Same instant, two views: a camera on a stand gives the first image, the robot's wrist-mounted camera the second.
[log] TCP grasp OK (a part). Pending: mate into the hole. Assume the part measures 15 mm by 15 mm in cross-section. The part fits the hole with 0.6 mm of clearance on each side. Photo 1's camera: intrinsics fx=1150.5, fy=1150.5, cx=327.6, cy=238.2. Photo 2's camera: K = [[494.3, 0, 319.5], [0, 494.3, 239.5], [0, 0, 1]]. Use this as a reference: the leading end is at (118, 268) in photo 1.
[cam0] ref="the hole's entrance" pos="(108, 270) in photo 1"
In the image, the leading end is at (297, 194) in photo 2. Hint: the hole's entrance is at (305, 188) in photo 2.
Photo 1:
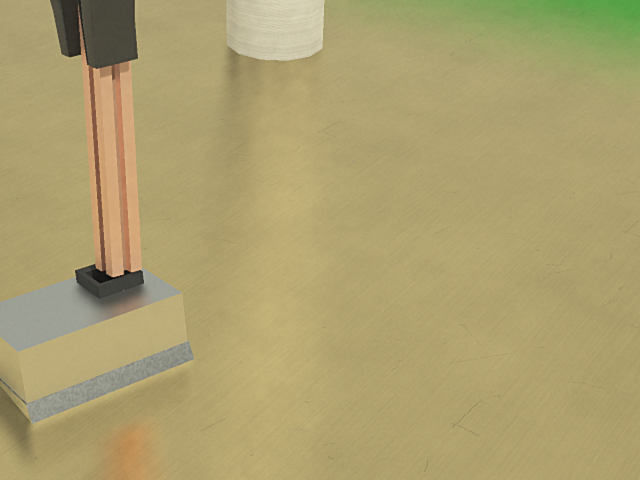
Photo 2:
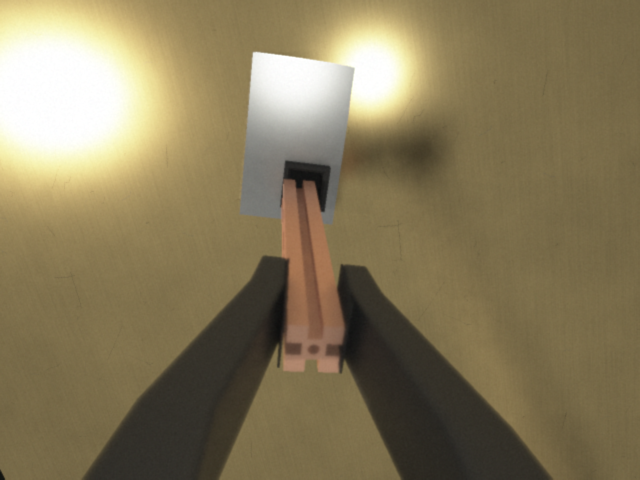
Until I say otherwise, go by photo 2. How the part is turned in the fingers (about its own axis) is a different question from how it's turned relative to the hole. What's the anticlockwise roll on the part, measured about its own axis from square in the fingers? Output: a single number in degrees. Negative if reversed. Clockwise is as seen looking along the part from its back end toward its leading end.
2
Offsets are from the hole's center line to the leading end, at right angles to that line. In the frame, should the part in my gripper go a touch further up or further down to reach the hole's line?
up
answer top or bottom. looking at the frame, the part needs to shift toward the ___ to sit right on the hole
top
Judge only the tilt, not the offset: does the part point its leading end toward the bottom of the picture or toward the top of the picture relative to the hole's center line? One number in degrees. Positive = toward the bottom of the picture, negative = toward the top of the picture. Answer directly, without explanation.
-5
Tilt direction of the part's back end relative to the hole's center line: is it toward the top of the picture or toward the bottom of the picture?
Down
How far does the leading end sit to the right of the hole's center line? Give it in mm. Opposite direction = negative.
-3.7
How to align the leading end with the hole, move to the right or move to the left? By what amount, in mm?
3.7 mm right
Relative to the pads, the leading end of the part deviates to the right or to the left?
Left
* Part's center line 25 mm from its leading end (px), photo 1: (115, 216)
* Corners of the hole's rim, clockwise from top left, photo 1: (84, 270), (115, 260), (133, 271), (101, 282)
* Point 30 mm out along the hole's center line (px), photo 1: (100, 209)
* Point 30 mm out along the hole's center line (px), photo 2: (306, 204)
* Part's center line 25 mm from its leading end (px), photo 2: (299, 213)
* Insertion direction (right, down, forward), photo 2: [-0.05, -0.34, 0.94]
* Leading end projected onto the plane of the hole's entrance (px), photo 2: (297, 194)
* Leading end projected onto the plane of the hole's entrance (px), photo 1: (119, 270)
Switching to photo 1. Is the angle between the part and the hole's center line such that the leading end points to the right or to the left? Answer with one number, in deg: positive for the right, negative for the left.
-4
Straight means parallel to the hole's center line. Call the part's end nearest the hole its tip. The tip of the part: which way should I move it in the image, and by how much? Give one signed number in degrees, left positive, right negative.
-4°
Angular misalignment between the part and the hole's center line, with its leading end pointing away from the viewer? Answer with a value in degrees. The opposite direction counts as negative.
-4
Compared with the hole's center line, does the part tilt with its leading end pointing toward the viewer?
Yes
